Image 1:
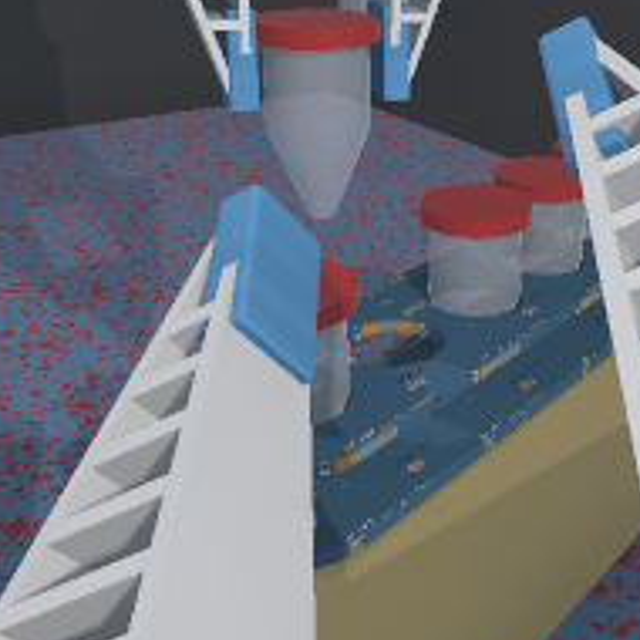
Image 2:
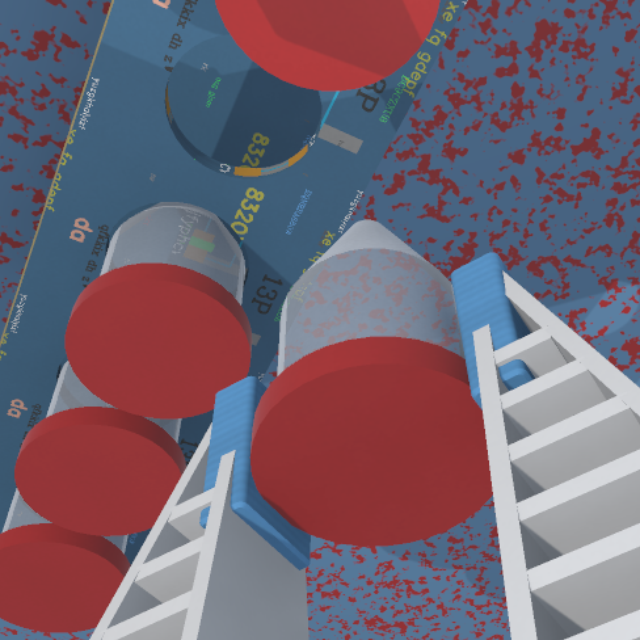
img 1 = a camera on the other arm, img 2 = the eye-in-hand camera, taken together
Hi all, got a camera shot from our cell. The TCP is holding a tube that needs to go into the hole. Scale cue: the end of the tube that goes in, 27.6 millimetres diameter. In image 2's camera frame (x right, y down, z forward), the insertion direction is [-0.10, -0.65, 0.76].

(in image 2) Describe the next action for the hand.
Shift the tube 22.5 mm to the left and 6.1 mm toward the viewer. Then push it straight in.
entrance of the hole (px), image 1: [392, 341]
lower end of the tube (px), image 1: [321, 214]
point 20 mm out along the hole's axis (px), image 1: [392, 273]
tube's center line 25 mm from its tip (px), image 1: [318, 126]
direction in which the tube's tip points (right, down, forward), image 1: [-0.02, 0.95, 0.30]
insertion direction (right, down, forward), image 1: [-0.02, 0.95, 0.30]
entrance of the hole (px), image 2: [244, 110]
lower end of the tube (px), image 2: [367, 237]
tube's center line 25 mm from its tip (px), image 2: [373, 326]
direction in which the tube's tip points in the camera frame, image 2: [-0.10, -0.65, 0.76]
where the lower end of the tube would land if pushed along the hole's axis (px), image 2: [361, 148]
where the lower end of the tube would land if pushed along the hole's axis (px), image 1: [324, 321]

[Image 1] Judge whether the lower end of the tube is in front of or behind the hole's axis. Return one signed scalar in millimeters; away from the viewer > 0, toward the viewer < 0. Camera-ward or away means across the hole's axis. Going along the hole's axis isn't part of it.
13.8

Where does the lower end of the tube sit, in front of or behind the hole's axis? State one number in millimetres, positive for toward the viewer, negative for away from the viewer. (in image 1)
-13.8
